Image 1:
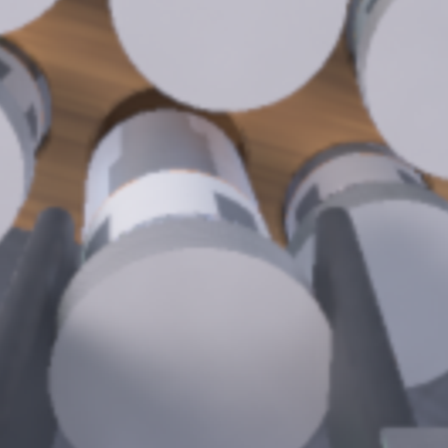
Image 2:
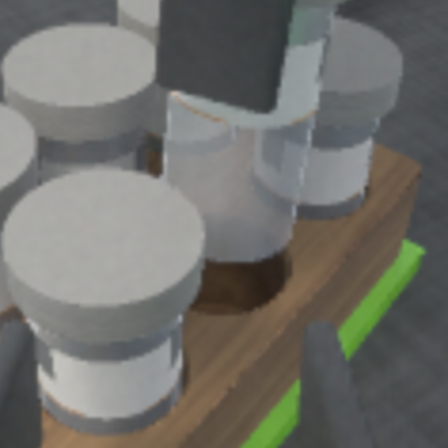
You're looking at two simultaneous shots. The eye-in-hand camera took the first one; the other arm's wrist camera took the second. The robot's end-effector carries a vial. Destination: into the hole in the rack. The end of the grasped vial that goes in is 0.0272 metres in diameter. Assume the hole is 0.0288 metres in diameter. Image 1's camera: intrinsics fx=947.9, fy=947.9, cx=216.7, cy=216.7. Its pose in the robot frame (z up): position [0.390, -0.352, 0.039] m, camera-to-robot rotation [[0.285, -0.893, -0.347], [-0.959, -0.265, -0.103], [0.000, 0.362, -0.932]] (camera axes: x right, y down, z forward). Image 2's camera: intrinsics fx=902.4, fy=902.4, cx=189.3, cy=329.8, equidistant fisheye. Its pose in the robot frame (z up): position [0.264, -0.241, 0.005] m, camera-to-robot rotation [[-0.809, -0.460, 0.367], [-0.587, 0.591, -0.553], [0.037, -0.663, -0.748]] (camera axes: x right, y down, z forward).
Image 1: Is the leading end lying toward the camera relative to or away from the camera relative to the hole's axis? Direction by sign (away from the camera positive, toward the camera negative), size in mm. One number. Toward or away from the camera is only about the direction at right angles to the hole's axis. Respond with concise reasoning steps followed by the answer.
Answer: Image 1: leading end at (165, 183), hole at (168, 163)
Image 2: leading end at (224, 224), hole at (220, 262)
Let g be the gap along the axis, d the offset away from image 1's camera, and s the offset to the right in image 1
s ≈ 0.1 mm
In image 1 it looks 3.6 mm out along the axis: 0.31 g + 0.95 d = 3.6
In image 2 it looks 7.8 mm out along the axis: 0.72 g - 0.28 d + 0.63 s = 7.8
Solving: g = 10.8 mm, d = 0.3 mm
Answer: 0.3
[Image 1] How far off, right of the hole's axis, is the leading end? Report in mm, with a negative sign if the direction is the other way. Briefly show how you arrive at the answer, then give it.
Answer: Leading end at (165, 183), hole at (168, 163)
Gap along the axis ≈ 10.9 mm
Pushed straight in, it lands at (168, 164)
Its miss has a component of 0.3 px right
Scale that way ≈ 5.41 px/mm
Offset = 0.3 / 5.41 = 0.1 mm
Answer: 0.1
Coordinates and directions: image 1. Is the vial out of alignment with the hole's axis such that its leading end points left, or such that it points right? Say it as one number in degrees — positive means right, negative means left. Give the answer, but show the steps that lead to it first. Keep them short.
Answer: Leading end at (165, 183)
50 mm back along its center line: (186, 322)
If it were straight, that would be at (145, 315)
The difference has a component of 41.5 px right
At about 7.96 px/mm, that's 41.5 / 7.96 = 5.2 mm
Its tail end leans asin(5.2 / 50) = 6° that way, so its leading end points left
Answer: -6
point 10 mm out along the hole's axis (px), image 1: (166, 181)
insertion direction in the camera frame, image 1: [0.00, -0.36, 0.93]
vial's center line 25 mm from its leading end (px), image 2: (240, 118)
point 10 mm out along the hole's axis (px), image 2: (223, 227)
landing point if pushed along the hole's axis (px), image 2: (221, 262)
